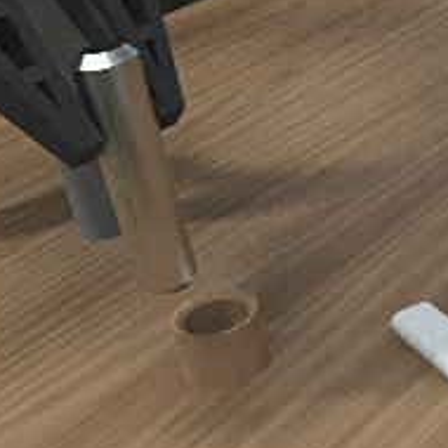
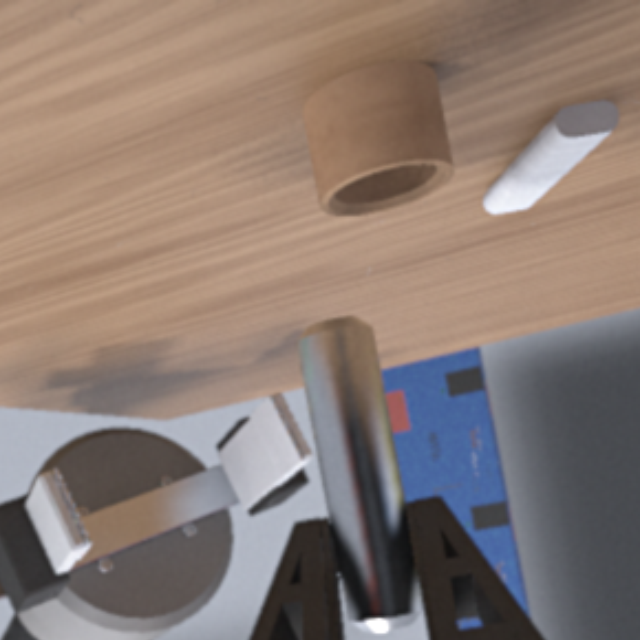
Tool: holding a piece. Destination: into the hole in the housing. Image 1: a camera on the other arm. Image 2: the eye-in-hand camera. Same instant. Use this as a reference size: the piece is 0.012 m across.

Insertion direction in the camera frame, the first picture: [0.18, 0.86, 0.48]
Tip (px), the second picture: (331, 323)
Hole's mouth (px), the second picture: (386, 190)
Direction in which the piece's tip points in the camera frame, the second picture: [-0.19, -0.98, -0.01]
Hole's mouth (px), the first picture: (214, 313)
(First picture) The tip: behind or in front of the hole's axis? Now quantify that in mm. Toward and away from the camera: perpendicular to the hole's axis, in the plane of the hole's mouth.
In front, 11.6 mm
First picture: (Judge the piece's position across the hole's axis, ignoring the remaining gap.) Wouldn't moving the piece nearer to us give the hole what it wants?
No
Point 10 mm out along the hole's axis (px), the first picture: (203, 273)
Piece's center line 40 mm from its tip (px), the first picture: (113, 89)
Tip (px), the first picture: (170, 284)
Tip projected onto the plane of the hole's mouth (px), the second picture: (313, 225)
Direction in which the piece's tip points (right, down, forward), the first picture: [0.18, 0.86, 0.48]
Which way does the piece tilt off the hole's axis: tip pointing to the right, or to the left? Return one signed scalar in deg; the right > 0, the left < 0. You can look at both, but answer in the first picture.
0
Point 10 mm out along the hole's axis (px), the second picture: (399, 258)
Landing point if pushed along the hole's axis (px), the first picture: (189, 349)
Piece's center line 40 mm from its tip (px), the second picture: (379, 578)
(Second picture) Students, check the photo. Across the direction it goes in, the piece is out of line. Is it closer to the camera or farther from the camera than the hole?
Farther
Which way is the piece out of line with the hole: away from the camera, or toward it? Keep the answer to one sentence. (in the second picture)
It is out of line away from the camera.
